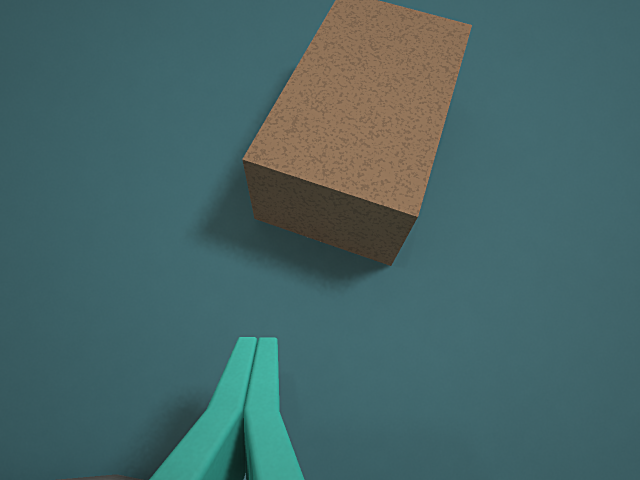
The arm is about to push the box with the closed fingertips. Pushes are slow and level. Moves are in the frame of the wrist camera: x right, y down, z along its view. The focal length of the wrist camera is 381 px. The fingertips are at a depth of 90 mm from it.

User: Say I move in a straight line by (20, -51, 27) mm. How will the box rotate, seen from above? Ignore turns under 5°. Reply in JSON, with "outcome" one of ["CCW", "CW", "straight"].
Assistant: {"outcome": "straight"}
